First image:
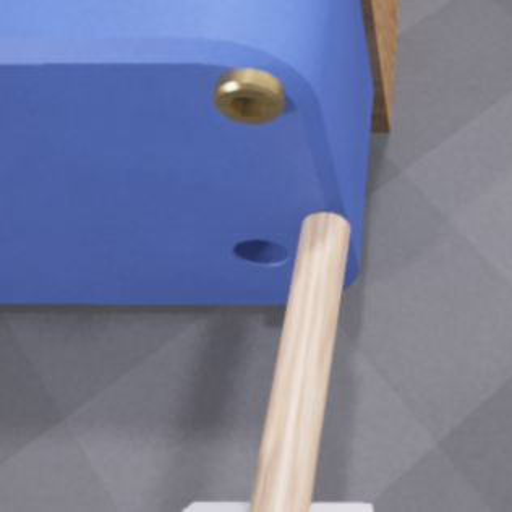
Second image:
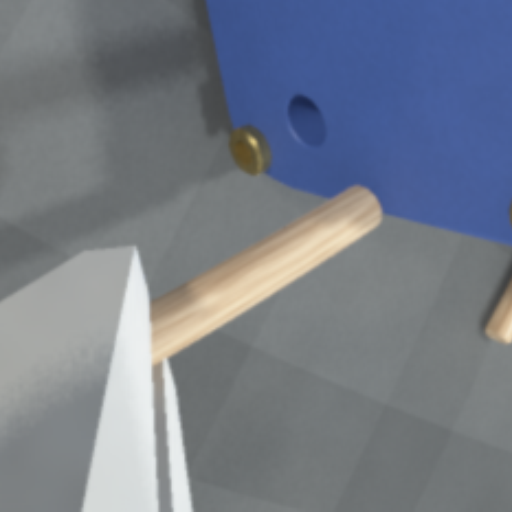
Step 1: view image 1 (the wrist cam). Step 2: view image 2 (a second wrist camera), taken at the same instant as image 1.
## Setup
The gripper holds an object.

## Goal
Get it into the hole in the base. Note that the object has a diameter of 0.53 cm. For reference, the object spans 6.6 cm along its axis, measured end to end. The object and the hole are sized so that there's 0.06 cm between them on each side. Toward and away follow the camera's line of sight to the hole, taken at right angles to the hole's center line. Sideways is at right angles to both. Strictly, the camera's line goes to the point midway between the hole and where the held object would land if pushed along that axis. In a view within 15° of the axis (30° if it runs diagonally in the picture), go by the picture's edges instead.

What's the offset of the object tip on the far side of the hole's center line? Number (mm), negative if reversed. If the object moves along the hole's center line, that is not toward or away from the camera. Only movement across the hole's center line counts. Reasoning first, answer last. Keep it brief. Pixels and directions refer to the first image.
The first image: tip at (327, 223), hole at (261, 253)
The second image: tip at (365, 205), hole at (305, 121)
Let g be the gap along the axis, d the offset away from the first image's camera, and s the offset to the right in the first image
s ≈ 6.9 mm
In the first image it looks -4.1 mm out along the axis: 0.9 g + 0.44 d - 0.01 s = -4.1
In the second image it looks 11.4 mm across the axis (down is positive): -0.61 d + 0.79 s = 11.4
Solving: g = 0.3 mm, d = -9.8 mm
Final answer: -9.8
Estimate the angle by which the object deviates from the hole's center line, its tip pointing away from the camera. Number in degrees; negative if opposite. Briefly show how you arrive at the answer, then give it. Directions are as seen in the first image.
Tip at (327, 223)
20 mm back along its center line: (298, 397)
If it were straight, that would be at (306, 405)
The difference has a component of 5.8 px toward the camera
At about 3.41 px/mm, that's 5.8 / 3.41 = 1.7 mm
Its rear end leans asin(1.7 / 20) = 5° that way, so its tip points away from the camera
Final answer: 5
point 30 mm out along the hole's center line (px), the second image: (81, 224)
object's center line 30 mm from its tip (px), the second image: (159, 329)
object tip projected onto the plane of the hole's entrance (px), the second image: (367, 204)
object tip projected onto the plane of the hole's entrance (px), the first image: (327, 220)
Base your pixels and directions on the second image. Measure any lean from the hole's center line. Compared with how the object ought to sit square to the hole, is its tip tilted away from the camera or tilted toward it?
Away from the camera
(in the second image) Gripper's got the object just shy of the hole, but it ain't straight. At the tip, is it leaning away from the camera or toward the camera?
Away
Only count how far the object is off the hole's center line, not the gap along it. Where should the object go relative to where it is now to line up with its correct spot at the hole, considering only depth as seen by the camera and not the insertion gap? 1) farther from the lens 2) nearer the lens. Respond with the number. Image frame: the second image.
1
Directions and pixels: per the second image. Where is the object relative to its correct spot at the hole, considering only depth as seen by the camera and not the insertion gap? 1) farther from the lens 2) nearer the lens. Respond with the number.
2
